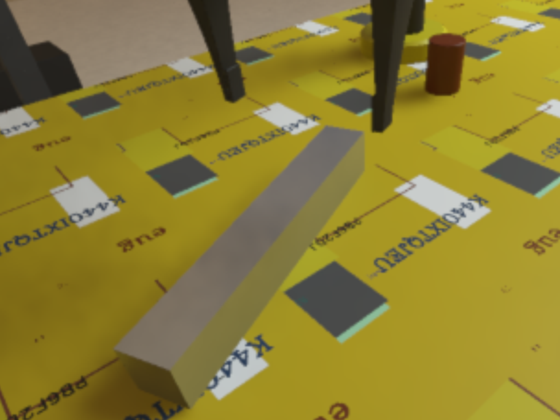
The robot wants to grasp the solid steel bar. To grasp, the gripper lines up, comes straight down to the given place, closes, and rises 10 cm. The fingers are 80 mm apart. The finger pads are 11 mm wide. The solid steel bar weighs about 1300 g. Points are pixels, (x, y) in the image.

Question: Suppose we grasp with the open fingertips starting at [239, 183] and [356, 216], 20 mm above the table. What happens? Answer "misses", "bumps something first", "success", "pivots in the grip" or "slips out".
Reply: pivots in the grip
